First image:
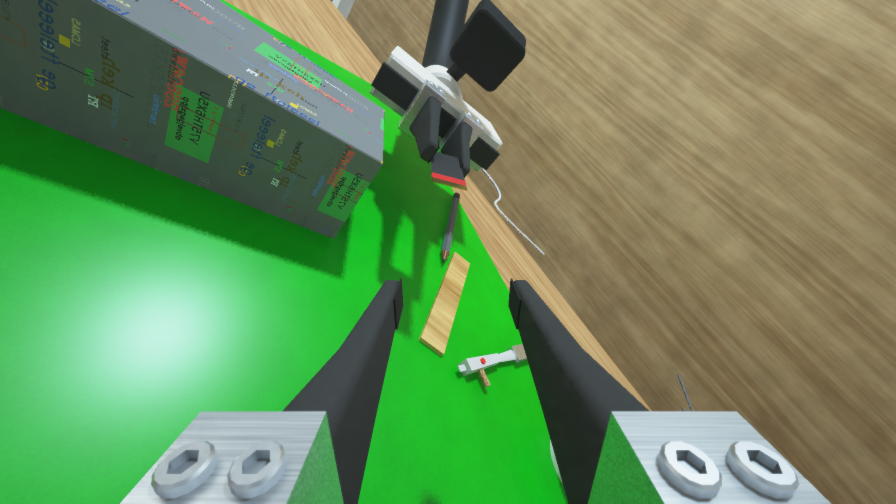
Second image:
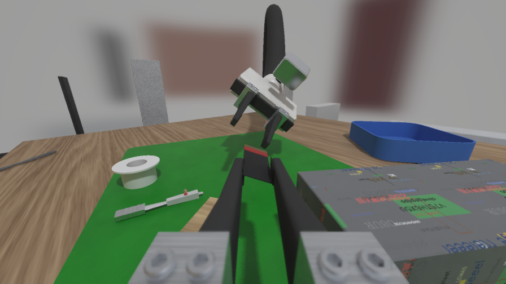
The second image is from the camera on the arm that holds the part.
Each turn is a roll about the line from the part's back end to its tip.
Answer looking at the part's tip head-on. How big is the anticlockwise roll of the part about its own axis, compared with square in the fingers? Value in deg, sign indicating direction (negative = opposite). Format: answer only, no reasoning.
20
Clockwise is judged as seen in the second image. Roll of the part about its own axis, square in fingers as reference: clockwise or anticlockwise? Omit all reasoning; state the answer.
Clockwise
